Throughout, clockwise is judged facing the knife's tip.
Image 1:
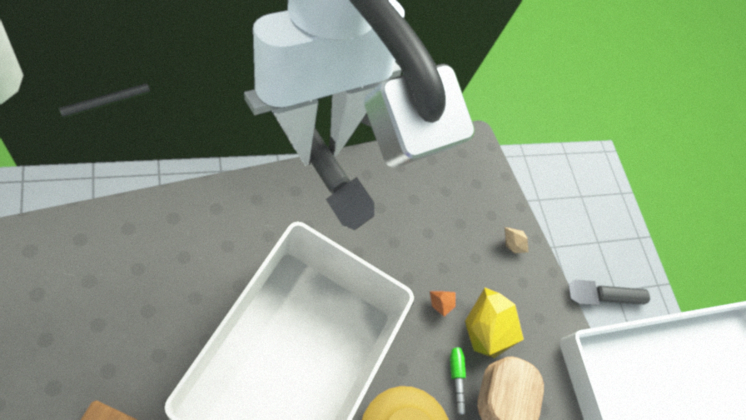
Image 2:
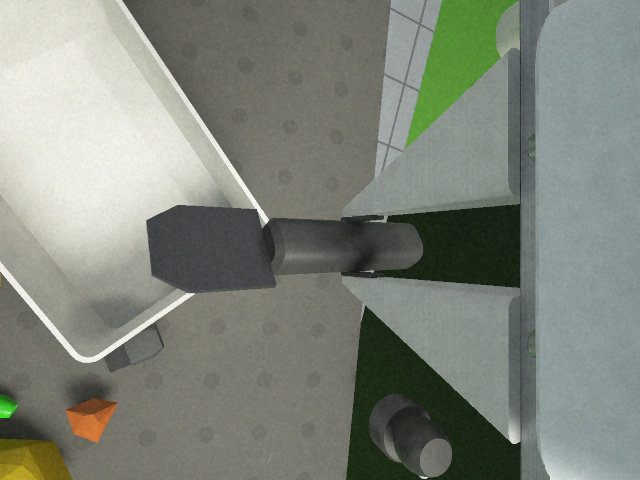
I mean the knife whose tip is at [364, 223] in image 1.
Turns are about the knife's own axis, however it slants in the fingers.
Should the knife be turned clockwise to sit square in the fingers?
Yes
